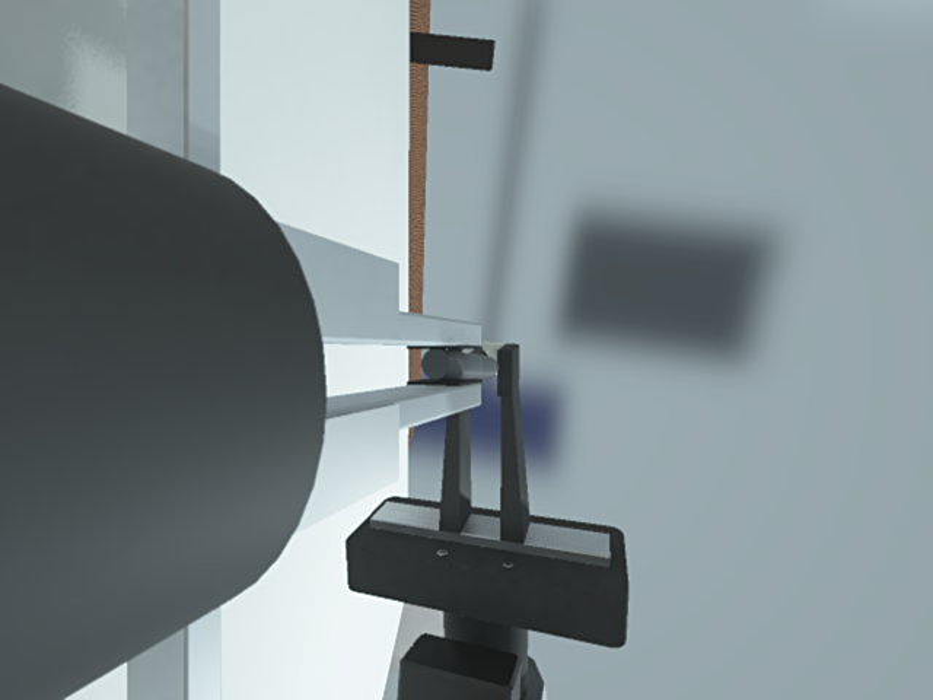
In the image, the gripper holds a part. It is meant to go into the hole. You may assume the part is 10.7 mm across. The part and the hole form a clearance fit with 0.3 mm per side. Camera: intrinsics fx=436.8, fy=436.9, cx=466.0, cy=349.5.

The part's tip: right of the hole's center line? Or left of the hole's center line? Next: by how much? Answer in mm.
right, 5.6 mm

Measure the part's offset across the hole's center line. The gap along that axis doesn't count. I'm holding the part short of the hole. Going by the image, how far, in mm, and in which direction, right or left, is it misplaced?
5.6 mm, right

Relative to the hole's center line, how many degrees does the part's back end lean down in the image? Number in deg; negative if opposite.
-3.7

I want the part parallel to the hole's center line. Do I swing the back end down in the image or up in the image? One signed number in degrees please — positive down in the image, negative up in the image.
3.7

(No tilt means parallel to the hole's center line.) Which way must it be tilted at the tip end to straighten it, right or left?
left

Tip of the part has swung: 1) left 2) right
2

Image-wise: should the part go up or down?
Up
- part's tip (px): (487, 367)
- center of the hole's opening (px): (477, 360)
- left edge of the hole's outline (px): (466, 360)
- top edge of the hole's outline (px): (477, 348)
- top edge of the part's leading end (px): (487, 356)
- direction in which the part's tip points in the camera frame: [0.34, 0.06, 0.94]

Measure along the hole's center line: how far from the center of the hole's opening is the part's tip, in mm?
Unclear at this size: roughly 0 to 20 mm. A closer look would settle it.
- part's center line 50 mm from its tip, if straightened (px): (454, 373)
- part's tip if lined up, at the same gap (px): (475, 360)
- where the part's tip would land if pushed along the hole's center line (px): (489, 367)
